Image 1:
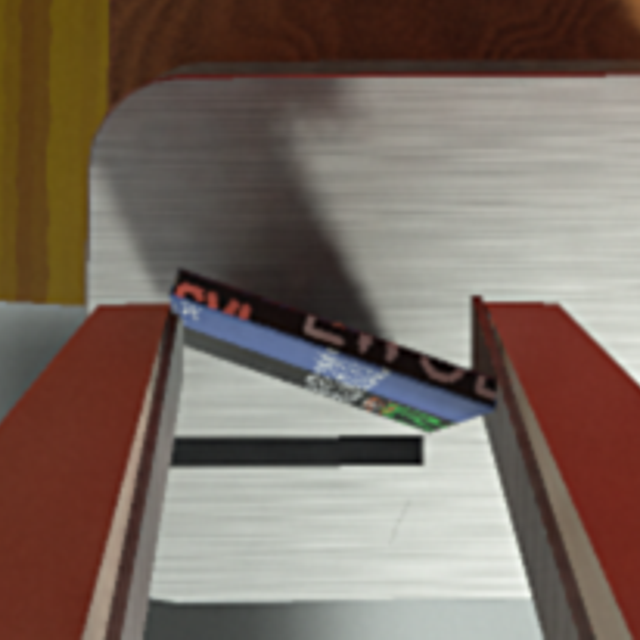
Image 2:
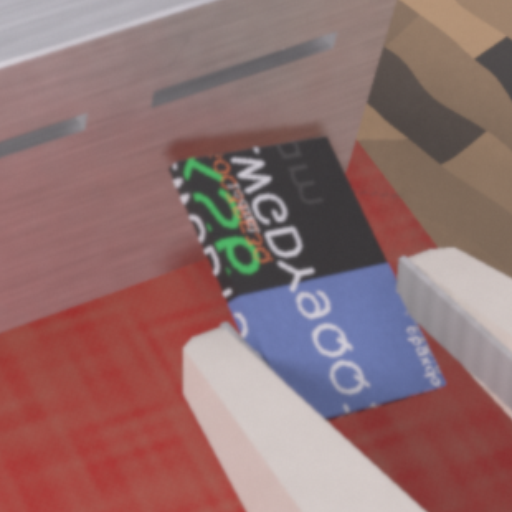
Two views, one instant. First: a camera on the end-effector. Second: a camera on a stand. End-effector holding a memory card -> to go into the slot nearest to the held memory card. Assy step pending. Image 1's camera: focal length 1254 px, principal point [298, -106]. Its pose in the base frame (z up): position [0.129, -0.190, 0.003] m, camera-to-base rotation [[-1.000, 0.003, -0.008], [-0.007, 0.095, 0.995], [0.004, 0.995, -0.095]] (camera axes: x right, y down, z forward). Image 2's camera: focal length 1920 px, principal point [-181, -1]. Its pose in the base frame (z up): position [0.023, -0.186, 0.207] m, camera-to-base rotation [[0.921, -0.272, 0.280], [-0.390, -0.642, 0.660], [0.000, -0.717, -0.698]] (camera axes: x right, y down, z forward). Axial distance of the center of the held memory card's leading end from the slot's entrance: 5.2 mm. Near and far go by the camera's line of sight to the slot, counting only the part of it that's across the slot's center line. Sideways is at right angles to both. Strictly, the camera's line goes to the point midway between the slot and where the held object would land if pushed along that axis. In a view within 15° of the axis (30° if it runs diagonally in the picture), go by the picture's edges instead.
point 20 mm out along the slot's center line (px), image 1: [297, 537]
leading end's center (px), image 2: [249, 151]
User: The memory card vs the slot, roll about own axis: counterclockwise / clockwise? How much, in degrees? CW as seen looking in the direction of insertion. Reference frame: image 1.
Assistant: 19 degrees clockwise
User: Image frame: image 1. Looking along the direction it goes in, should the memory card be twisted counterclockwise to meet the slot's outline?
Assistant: Yes.
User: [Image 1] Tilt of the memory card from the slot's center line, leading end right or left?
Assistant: left
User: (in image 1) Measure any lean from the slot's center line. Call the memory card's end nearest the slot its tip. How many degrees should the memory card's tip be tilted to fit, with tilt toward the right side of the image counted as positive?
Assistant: 3°
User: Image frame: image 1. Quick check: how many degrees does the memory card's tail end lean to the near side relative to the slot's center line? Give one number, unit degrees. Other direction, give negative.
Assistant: 20
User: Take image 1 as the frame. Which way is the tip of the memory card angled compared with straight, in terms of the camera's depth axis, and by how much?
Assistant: Away from the camera, 20°
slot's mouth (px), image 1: [296, 451]
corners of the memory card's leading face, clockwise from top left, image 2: [167, 167], [178, 159], [326, 134], [315, 142]
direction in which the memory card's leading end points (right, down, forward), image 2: [-0.33, -0.86, 0.39]
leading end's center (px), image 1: [308, 377]
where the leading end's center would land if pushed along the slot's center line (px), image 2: [225, 120]
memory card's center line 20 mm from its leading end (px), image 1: [322, 355]
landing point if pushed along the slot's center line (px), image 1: [308, 362]
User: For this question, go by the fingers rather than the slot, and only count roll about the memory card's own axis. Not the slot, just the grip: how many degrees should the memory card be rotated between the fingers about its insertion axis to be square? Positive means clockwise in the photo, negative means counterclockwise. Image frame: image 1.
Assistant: -19°
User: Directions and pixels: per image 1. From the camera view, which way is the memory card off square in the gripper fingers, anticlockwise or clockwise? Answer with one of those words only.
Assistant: clockwise
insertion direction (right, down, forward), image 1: [-0.01, 0.10, 1.00]
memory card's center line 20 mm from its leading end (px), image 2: [322, 308]
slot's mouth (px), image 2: [245, 69]
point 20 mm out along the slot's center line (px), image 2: [343, 191]
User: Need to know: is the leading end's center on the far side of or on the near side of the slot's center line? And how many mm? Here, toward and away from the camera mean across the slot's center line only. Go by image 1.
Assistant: 8.3 mm to the near side
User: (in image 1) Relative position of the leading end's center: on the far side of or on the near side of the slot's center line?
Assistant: near side
